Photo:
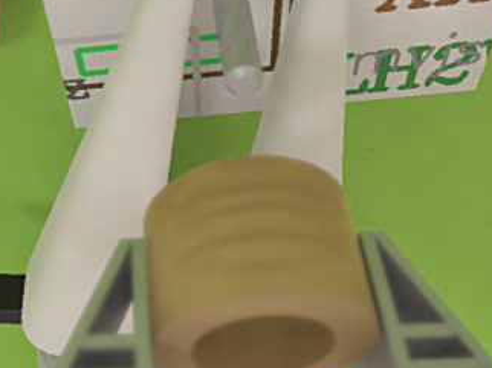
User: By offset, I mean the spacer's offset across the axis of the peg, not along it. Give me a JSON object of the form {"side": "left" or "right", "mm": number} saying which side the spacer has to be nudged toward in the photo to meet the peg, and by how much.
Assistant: {"side": "right", "mm": 3.1}

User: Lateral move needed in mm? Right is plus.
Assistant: 3.1 mm

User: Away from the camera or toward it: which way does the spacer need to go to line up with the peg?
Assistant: away

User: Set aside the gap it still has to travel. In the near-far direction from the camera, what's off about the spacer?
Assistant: It's too near the camera.

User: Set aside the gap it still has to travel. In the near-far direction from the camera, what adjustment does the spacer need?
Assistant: Move it farther from the camera.
